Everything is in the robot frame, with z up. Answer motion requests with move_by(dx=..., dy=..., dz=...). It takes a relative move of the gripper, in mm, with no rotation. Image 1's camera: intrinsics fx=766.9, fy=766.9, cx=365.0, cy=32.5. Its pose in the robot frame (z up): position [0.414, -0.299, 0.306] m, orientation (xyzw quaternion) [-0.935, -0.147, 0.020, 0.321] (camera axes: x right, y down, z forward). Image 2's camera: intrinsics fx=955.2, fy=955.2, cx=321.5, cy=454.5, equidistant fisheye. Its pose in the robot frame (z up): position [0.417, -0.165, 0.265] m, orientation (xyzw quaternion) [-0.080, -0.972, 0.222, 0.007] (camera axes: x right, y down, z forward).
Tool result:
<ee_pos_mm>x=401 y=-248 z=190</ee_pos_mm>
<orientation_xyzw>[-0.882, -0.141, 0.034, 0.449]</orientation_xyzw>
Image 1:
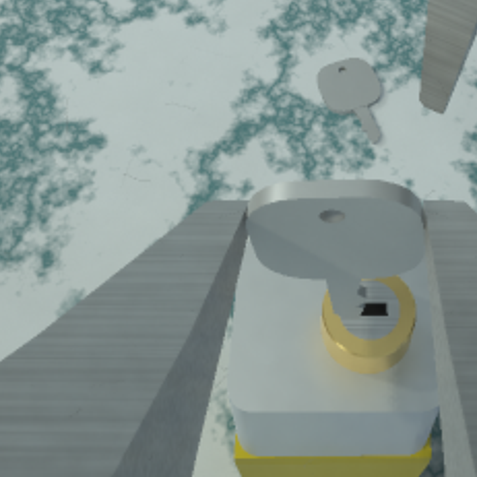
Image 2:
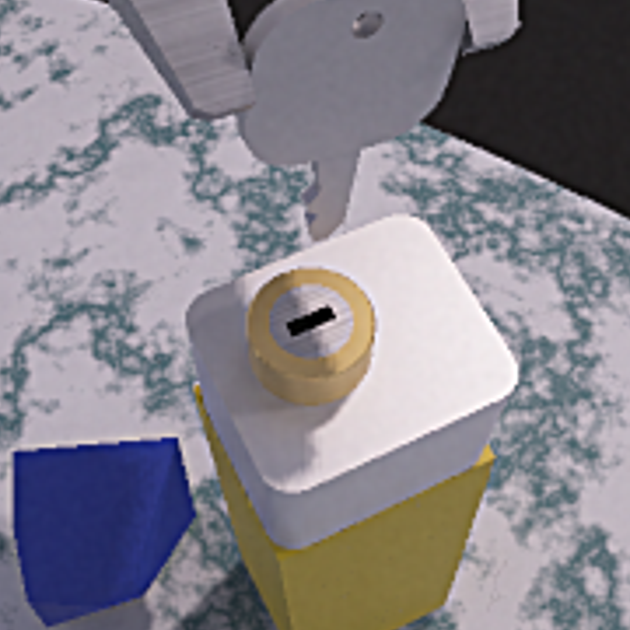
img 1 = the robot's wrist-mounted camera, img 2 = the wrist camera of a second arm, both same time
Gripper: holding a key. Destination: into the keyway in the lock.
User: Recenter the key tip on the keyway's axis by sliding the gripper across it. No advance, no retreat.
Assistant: move_by(dx=2, dy=7, dz=-1)
